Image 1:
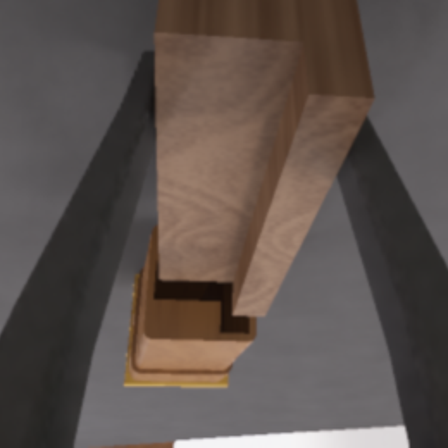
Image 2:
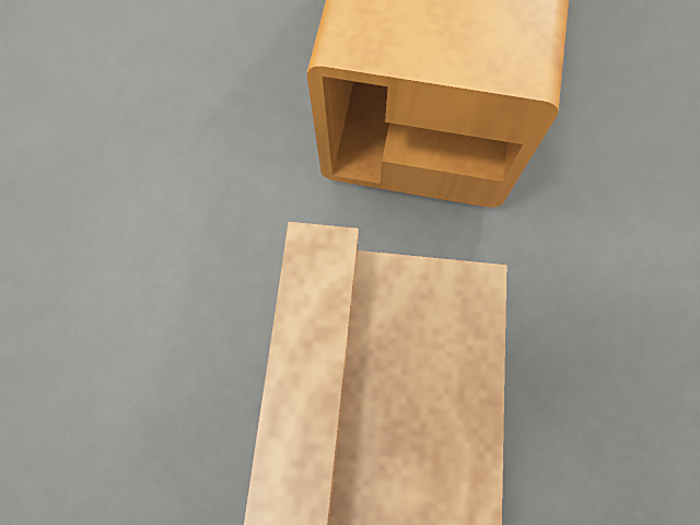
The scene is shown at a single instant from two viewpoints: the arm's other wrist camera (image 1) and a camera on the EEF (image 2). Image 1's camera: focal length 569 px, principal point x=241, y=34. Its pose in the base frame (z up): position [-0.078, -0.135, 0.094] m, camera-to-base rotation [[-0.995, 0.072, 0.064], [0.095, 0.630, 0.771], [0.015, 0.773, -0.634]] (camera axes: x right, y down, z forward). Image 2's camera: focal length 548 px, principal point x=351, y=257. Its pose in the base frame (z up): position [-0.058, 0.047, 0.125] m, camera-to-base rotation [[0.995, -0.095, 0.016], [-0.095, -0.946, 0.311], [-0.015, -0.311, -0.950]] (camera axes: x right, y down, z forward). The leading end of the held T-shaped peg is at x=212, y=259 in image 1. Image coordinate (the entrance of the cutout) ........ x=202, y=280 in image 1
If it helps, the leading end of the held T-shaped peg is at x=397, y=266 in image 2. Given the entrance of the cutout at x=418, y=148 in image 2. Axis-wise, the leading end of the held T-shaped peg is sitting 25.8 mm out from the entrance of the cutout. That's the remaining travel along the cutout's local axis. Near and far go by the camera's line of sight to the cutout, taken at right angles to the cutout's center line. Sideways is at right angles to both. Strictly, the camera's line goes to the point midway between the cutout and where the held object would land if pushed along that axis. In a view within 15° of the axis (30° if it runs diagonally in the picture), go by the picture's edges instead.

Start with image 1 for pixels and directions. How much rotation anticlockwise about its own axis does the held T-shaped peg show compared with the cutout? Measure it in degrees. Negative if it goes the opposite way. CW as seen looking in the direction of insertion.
-1
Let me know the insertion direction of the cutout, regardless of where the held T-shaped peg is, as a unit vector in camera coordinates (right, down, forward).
[-0.19, 0.62, 0.76]
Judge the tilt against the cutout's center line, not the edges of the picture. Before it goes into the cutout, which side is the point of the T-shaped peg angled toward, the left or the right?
It's angled toward the right.
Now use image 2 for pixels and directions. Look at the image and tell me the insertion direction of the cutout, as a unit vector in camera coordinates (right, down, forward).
[0.19, -0.93, 0.30]
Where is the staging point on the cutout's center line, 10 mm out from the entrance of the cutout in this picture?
x=411, y=192
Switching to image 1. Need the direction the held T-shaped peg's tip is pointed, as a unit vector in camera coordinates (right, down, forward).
[-0.10, 0.64, 0.76]
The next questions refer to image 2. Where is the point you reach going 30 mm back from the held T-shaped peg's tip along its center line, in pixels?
x=383, y=431
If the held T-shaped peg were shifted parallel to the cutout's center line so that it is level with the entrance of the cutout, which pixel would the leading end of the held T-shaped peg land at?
x=418, y=148
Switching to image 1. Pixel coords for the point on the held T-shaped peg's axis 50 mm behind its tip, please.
x=223, y=203
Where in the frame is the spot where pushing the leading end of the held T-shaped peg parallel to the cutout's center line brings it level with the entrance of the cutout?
x=202, y=280
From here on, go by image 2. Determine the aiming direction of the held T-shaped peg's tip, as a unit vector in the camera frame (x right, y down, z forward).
[0.10, -0.95, 0.30]
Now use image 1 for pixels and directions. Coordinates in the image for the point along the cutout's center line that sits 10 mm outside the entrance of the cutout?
x=206, y=272
